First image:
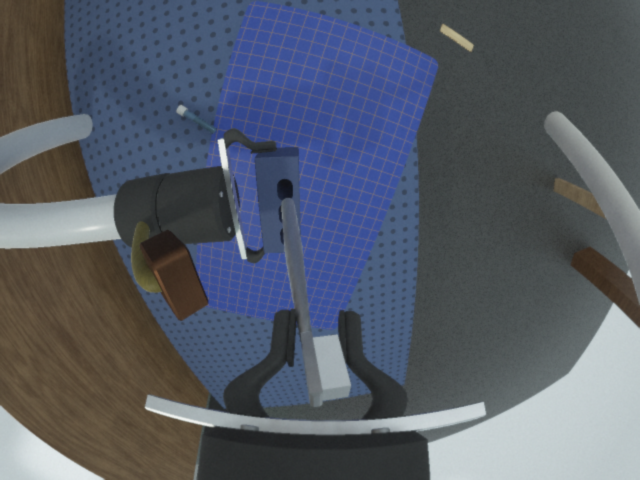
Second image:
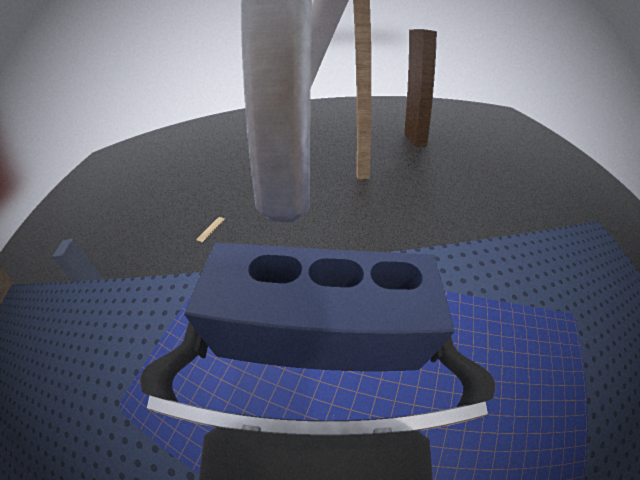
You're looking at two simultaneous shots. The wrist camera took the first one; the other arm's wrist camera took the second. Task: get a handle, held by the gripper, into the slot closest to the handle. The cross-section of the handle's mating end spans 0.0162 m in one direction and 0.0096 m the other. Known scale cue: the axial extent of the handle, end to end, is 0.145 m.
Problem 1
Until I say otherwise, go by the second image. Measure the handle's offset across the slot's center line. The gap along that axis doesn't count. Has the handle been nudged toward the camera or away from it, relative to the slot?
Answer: Away from it
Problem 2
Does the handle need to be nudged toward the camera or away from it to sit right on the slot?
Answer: Toward it
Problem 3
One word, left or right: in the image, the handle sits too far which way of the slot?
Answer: right
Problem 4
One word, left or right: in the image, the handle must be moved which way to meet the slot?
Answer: left
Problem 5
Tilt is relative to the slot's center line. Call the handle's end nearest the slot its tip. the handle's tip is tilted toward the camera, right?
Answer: yes
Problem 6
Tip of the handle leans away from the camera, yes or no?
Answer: No
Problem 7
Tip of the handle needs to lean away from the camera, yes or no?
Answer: Yes
